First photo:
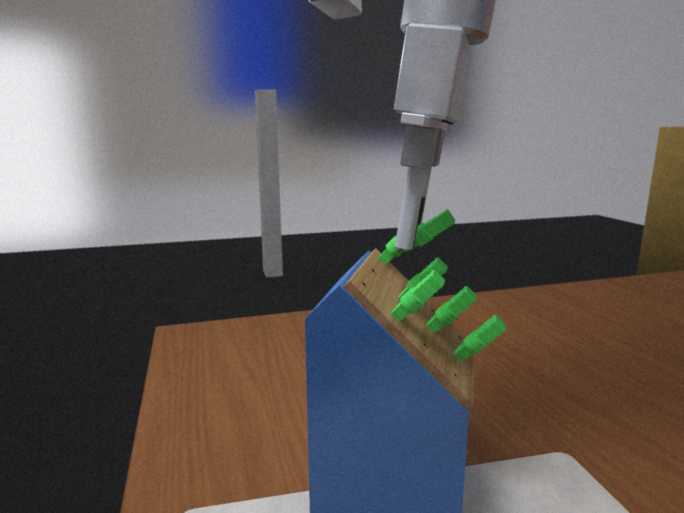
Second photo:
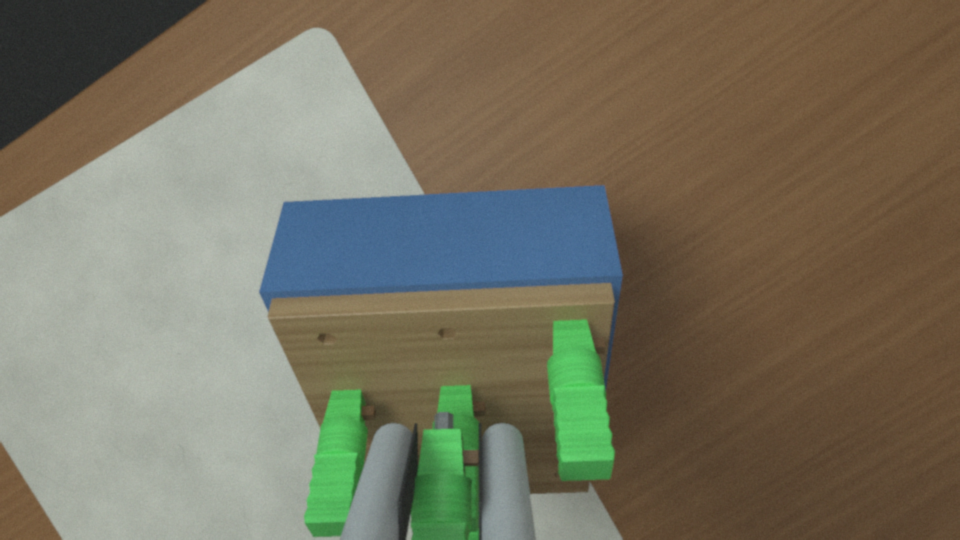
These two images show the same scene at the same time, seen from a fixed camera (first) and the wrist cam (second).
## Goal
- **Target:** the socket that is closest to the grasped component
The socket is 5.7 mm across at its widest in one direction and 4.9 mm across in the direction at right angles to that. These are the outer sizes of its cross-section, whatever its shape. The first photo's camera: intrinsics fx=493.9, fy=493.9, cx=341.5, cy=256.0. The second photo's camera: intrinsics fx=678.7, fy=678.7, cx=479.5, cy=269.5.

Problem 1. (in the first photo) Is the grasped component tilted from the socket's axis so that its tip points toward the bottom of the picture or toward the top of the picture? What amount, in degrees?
11° up
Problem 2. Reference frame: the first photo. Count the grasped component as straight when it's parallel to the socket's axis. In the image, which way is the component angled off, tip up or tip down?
Tip up
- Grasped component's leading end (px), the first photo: (397, 249)
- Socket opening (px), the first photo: (374, 271)
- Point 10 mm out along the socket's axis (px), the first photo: (383, 263)
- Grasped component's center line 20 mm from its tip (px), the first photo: (419, 236)
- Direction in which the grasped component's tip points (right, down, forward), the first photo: [-0.77, 0.51, 0.37]
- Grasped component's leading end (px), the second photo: (444, 414)
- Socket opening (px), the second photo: (447, 333)
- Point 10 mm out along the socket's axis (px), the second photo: (446, 362)
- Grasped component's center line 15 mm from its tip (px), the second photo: (442, 472)
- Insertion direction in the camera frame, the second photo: [-0.01, -0.74, 0.67]
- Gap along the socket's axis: 26.0 mm
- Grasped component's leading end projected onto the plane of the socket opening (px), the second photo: (446, 334)
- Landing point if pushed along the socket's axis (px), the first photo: (374, 271)
